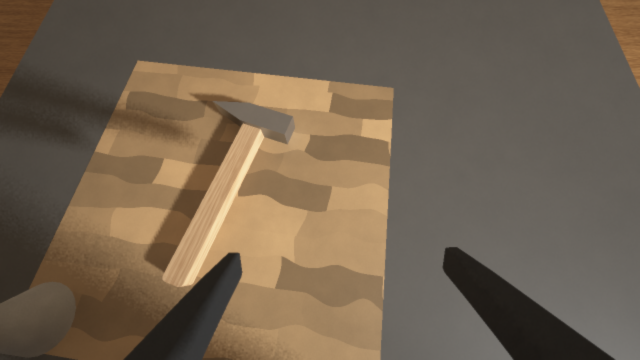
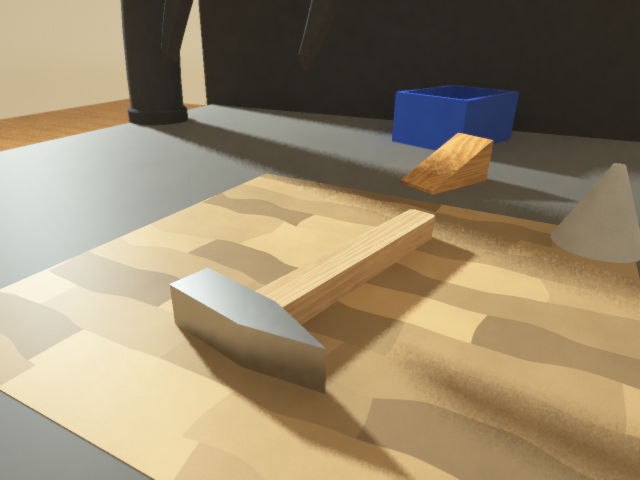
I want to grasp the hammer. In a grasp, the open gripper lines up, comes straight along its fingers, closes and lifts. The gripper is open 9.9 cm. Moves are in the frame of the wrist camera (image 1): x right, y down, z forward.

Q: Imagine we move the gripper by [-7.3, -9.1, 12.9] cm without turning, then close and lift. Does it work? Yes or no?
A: No

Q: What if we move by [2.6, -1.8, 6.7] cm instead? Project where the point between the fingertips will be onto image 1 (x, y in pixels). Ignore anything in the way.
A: [368, 207]

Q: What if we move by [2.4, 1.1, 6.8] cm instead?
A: [365, 246]

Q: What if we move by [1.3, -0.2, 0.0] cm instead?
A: [368, 256]

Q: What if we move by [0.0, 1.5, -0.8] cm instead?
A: [344, 299]
